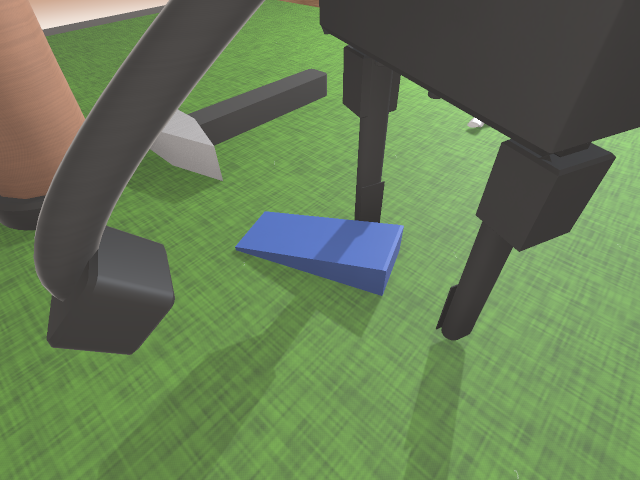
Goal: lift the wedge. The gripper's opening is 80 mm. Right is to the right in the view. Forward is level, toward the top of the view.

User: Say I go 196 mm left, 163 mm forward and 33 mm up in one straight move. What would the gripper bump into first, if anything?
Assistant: The wedge
